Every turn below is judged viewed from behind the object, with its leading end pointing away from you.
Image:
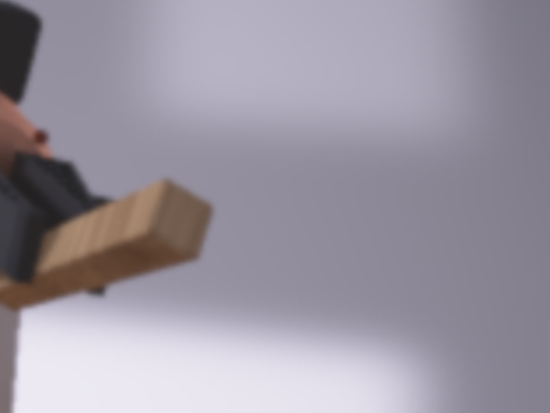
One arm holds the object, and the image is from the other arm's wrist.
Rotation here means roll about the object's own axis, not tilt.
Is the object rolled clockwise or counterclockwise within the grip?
counterclockwise
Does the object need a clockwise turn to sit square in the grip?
yes
